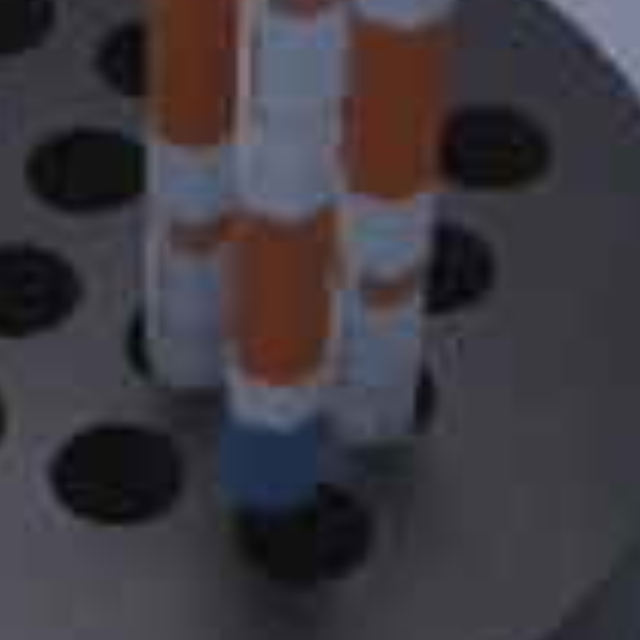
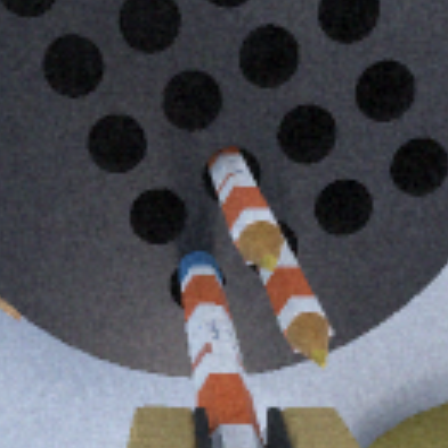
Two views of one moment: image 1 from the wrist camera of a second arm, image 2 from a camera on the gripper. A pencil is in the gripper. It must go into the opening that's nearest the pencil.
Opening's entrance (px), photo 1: (303, 530)
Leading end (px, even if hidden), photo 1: (270, 480)
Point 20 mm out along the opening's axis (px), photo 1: (311, 388)
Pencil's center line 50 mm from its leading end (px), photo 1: (290, 85)
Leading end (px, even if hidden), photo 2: (198, 269)
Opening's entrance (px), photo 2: (197, 285)
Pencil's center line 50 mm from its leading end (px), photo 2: (213, 343)
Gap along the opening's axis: 3 mm
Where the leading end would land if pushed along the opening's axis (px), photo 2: (197, 265)
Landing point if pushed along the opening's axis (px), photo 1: (269, 500)
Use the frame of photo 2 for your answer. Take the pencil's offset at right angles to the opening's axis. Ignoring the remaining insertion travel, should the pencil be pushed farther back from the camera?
Yes.
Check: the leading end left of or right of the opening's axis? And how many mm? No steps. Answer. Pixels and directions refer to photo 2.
Right, 1 mm
